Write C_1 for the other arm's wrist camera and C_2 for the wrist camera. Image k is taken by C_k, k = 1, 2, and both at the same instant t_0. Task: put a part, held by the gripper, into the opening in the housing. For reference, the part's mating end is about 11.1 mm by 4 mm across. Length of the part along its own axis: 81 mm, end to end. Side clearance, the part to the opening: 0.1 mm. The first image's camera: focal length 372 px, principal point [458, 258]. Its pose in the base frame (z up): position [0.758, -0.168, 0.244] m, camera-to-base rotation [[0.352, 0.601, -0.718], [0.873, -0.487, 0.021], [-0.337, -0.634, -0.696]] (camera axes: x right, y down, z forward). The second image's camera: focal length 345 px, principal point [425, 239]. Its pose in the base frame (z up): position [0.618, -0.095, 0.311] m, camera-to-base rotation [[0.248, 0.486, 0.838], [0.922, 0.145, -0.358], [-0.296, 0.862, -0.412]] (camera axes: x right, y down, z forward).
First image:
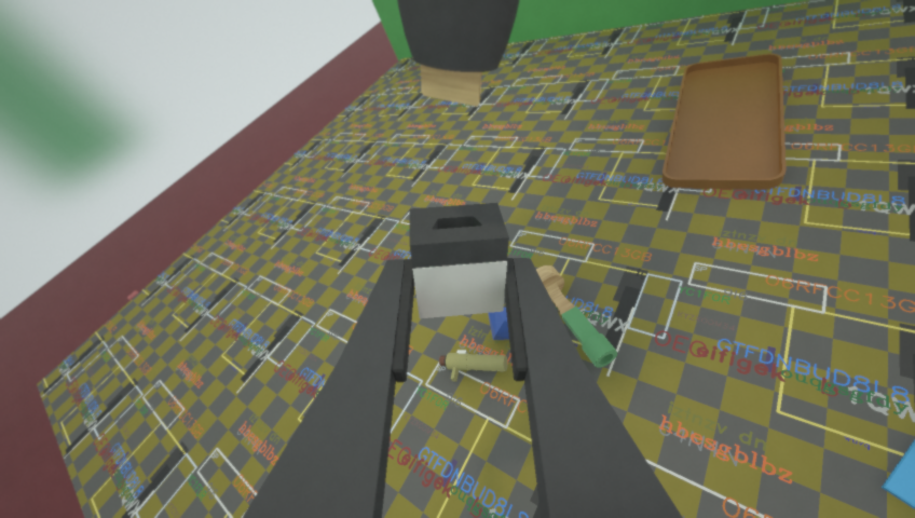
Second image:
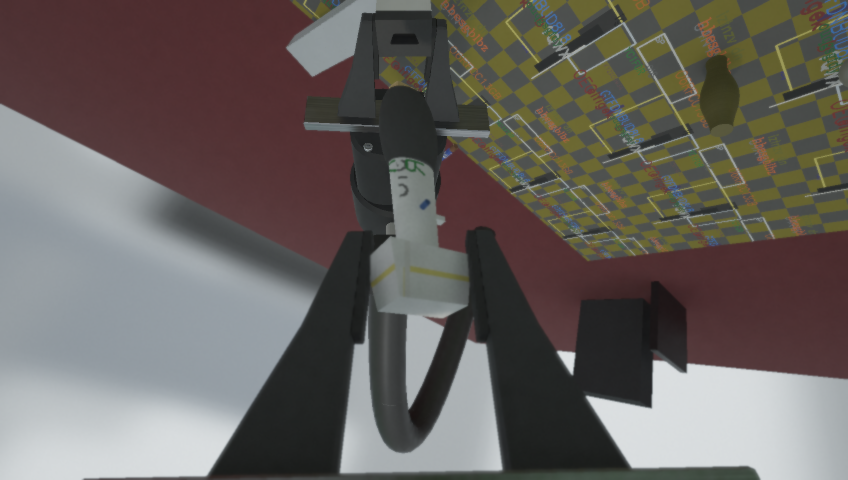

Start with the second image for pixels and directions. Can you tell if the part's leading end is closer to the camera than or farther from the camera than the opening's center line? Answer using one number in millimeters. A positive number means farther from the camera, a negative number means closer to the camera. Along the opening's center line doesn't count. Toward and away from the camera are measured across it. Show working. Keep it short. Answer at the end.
The second image: tip at [405, 89], opening at [404, 39]
The first image: tip at [454, 97], opening at [456, 222]
Let g be the gap along the axis, d the offset away from the second image's camera, and s the offset to the right in the second image
s ≈ 0.1 mm
In the second image it looks 15.5 mm out along the axis: 0.49 g + 0.87 d = 15.5
In the first image it looks 21.8 mm out along the axis: 0.82 g - 0.57 d + 0.02 s = 21.8
Solving: g = 28.0 mm, d = 2.0 mm
=> 2.0
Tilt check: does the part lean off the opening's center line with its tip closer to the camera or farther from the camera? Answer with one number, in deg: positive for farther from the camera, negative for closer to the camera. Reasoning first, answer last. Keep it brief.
If it were straight, the part would be seen about 36° from end-on
It's seen about 37° from end-on
Its rear end leans 37 - 36 = 1° farther from the camera, so its tip points closer to the camera
=> -1
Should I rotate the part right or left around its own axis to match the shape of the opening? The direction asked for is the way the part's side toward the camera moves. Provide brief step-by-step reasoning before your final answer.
Across its tip, its midline runs from [392, 83] to [417, 95]
Matched to the opening, that would run from [390, 89] to [419, 88]
So it's rolled about 32° right
=> left
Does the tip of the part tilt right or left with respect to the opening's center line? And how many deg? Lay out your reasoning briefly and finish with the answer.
Tip at [405, 89]
50 mm back along its center line: [414, 204]
If it were straight, that would be at [405, 201]
The difference has a component of 8.8 px right
At about 3.51 px/mm, that's 8.8 / 3.51 = 2.5 mm
Its rear end leans asin(2.5 / 50) = 3° that way, so its tip points left
=> 3° left
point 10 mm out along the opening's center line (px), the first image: [455, 183]
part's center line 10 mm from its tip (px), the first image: [455, 31]
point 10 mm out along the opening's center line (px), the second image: [404, 53]
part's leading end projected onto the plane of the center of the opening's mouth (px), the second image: [404, 44]
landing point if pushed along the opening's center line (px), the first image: [457, 227]
